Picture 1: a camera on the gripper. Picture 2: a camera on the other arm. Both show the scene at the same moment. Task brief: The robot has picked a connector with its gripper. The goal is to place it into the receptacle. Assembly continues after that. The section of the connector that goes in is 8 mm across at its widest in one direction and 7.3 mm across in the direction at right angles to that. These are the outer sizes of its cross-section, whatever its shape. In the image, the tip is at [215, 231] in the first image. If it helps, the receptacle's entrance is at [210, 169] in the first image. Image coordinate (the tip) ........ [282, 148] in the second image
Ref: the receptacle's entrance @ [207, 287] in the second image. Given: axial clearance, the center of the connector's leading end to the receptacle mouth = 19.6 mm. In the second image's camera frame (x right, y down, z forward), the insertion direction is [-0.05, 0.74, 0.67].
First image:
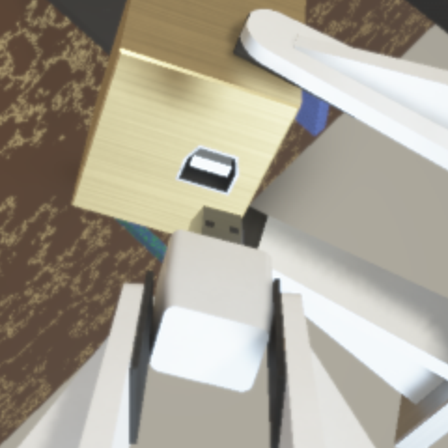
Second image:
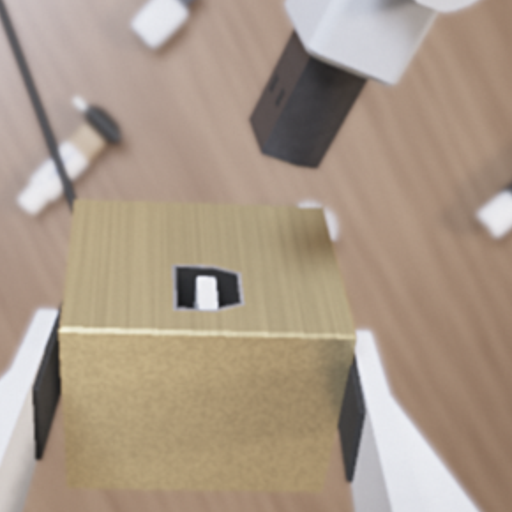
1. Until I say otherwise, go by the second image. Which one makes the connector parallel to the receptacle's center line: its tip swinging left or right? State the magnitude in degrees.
19.9° right
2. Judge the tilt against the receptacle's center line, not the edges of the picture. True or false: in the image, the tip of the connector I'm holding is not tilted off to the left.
False
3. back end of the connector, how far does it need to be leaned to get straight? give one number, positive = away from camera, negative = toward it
-6.6°
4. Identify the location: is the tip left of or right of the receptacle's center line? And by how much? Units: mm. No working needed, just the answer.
7 mm right
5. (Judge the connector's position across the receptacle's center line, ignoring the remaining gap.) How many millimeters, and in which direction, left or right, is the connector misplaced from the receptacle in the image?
7 mm, right
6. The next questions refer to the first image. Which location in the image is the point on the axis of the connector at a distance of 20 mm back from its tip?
[211, 301]
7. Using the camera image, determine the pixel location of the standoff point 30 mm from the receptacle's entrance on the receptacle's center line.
[191, 313]
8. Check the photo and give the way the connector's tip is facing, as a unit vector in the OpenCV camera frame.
[0.05, -0.52, 0.85]
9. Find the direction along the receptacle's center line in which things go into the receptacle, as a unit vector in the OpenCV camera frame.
[0.10, -0.78, 0.61]
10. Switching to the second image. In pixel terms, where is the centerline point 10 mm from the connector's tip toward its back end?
[327, 65]
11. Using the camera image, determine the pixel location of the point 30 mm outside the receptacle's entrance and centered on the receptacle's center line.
[228, 51]
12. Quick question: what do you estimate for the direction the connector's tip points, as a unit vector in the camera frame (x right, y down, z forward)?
[-0.39, 0.73, 0.56]
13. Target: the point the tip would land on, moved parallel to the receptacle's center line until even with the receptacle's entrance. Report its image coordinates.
[262, 291]
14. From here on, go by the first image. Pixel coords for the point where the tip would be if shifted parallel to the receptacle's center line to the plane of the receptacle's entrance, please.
[226, 140]
